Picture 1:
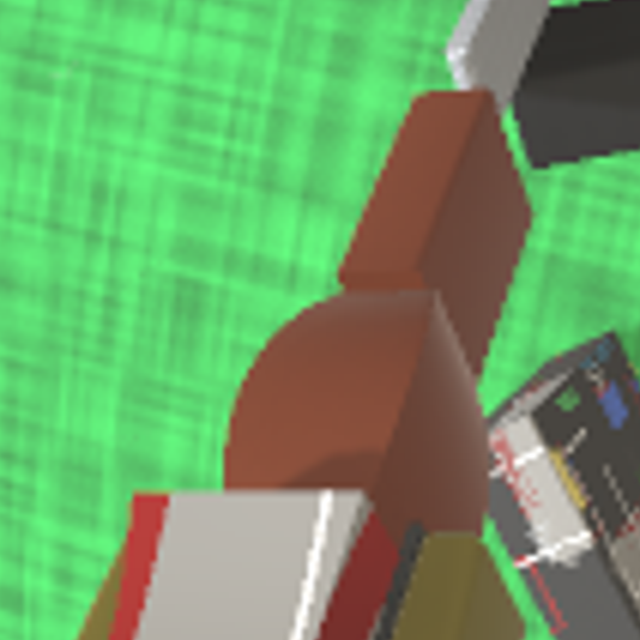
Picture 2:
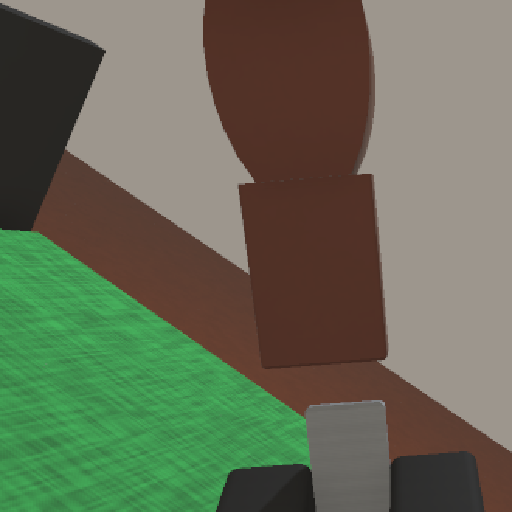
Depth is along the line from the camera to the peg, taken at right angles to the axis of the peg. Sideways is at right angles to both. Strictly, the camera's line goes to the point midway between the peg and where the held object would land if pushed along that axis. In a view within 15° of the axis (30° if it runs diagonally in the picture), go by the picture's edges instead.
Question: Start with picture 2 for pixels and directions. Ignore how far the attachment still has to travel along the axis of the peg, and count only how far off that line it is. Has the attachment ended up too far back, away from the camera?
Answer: No
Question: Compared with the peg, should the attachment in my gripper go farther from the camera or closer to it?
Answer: It should go farther from the camera.
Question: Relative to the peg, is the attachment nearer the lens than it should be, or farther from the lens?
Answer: Nearer
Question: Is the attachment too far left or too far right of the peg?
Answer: left
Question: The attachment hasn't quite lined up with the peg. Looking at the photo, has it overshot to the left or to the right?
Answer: It has overshot to the left.
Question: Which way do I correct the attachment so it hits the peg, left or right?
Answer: right
